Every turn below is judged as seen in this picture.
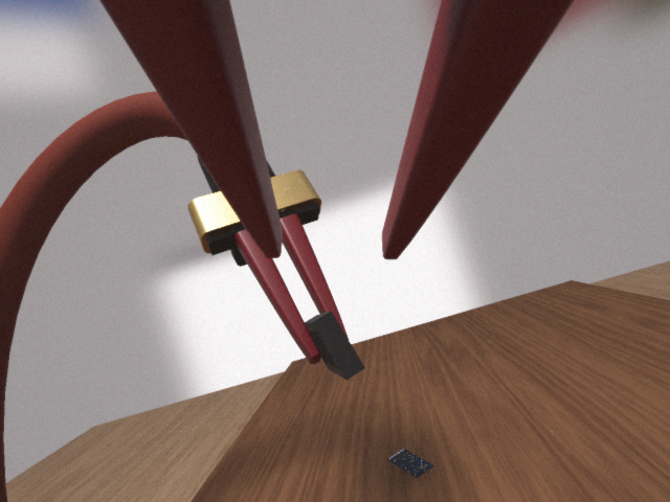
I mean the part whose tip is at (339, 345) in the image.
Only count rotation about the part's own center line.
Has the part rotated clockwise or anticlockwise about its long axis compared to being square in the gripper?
anticlockwise
